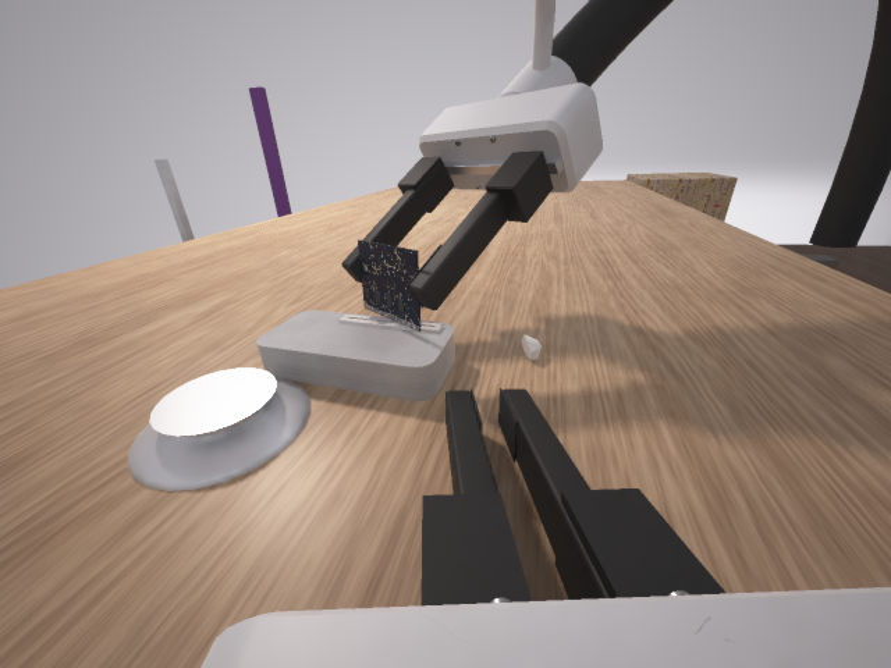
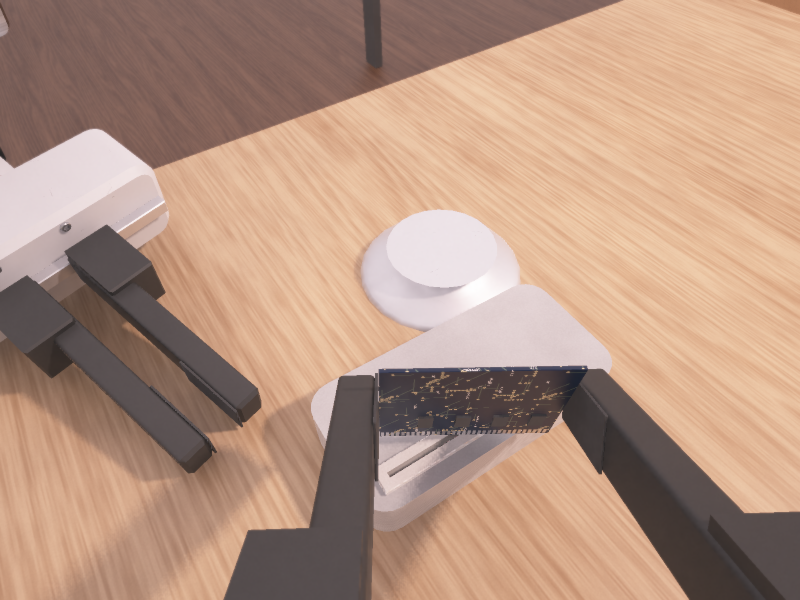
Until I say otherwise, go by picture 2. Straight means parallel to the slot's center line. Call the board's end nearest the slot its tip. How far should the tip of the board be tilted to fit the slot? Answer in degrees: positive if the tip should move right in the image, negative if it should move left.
+3°
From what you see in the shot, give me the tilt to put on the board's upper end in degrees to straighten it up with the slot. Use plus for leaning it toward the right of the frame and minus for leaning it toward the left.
-3°
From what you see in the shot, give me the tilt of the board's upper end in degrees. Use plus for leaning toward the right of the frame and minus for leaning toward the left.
3°
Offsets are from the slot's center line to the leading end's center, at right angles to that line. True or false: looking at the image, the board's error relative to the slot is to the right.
True
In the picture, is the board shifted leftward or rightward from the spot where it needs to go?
It's shifted rightward.
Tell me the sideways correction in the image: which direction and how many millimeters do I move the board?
Left, 1.4 mm
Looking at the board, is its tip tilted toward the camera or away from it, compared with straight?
away
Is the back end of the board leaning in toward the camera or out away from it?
toward
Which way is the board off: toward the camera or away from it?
Toward the camera, 1.2 mm.
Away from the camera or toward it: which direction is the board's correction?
Away from the camera.
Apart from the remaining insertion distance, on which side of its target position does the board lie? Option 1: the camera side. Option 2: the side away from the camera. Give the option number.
1
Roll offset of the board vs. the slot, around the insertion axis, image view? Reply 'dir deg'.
cw 30
